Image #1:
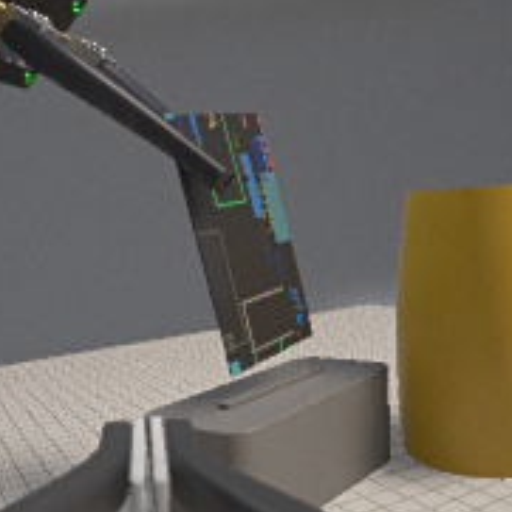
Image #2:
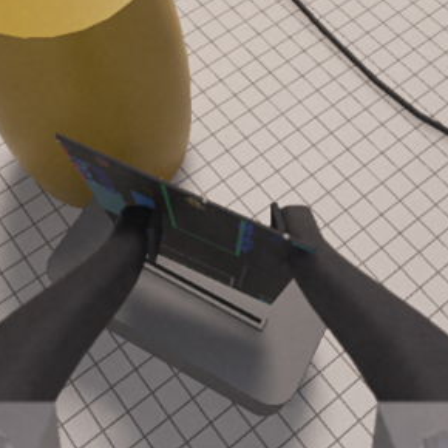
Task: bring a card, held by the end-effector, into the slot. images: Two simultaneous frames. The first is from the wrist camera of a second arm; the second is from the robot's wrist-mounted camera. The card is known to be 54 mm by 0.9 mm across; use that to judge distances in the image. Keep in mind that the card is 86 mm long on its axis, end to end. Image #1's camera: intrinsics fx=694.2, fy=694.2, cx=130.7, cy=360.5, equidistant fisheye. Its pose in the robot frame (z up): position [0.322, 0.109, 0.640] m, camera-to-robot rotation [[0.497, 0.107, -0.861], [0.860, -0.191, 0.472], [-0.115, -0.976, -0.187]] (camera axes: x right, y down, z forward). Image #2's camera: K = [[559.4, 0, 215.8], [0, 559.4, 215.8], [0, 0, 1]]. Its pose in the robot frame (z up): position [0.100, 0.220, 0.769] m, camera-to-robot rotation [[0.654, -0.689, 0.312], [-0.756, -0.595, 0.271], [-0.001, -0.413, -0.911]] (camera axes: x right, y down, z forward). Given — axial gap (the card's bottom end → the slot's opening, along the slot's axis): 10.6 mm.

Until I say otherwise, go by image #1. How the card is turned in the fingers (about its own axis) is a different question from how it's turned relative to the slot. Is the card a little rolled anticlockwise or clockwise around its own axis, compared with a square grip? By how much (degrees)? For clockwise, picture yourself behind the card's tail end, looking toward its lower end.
25 degrees clockwise

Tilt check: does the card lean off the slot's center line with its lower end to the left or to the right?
Right

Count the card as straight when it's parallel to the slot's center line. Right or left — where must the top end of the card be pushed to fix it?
It must be pushed to the right.

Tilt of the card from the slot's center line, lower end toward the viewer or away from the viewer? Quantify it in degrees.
1 degree toward

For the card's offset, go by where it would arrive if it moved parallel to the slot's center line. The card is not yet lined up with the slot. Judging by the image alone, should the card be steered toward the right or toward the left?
Toward the left

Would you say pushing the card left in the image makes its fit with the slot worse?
No

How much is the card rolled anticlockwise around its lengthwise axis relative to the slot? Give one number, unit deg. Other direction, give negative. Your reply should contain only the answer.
+4

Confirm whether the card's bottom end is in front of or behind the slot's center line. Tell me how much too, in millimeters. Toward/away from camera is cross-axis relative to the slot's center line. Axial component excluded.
2 mm in front
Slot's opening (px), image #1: [275, 382]
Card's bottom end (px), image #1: [276, 354]
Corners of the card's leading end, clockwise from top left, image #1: [233, 376], [310, 336], [312, 336], [235, 376]
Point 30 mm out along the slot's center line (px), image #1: [268, 298]
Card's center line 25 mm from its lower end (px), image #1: [259, 284]
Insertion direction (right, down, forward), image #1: [0.11, 0.98, 0.19]
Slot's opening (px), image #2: [191, 284]
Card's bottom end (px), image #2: [196, 270]
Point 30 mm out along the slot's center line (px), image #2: [187, 254]
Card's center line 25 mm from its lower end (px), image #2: [194, 255]
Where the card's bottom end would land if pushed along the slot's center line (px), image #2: [197, 280]
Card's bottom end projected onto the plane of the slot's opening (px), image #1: [278, 384]
